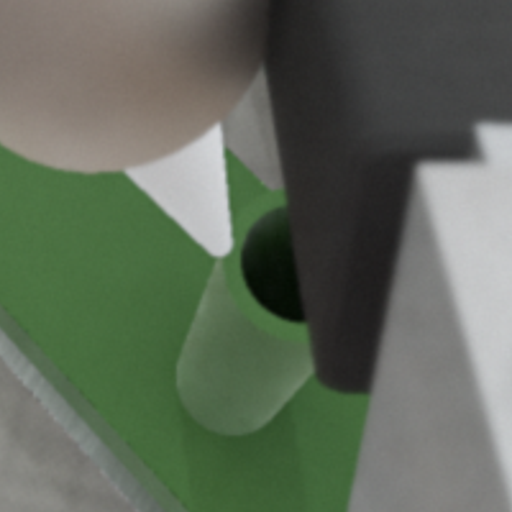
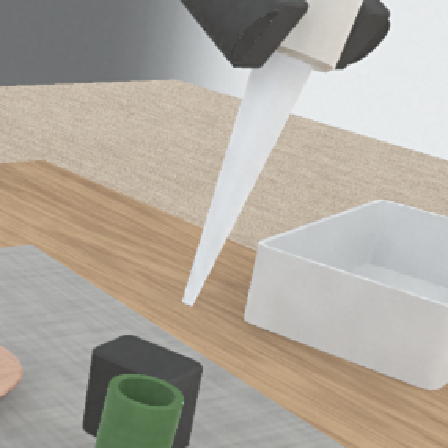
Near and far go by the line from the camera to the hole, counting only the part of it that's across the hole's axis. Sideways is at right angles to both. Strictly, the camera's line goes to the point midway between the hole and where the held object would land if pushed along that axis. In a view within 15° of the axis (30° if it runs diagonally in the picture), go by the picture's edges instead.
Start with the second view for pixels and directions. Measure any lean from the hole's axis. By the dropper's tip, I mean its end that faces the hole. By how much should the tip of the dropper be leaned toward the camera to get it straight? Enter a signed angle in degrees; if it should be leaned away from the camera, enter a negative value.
-10°
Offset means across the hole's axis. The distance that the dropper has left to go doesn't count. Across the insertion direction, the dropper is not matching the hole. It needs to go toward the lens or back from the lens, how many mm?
Toward the lens, 9.7 mm.
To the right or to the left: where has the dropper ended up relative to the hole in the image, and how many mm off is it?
To the right, 3.5 mm
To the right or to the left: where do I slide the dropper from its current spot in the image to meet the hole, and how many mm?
To the left, 3.5 mm
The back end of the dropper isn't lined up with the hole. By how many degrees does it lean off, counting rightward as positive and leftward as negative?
+7°
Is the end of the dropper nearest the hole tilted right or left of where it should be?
left
